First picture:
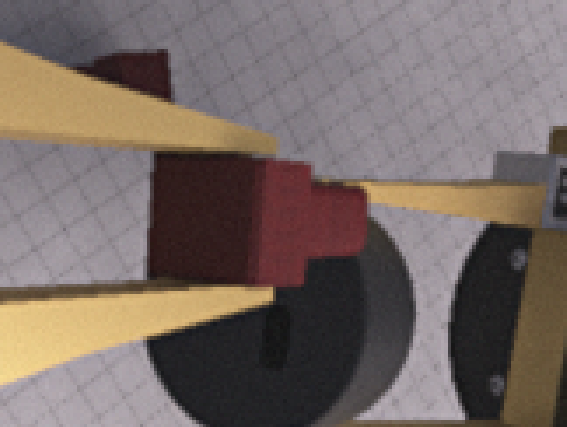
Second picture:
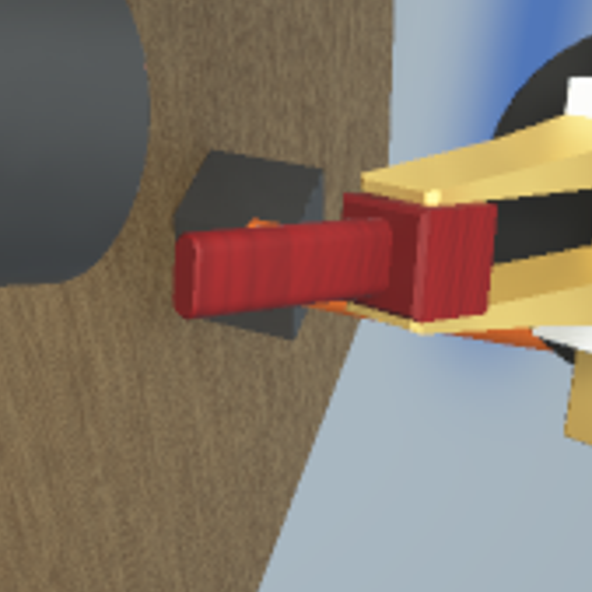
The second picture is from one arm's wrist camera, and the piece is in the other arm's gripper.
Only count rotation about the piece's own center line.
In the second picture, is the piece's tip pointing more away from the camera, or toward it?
toward

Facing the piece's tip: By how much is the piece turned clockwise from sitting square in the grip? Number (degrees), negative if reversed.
-3
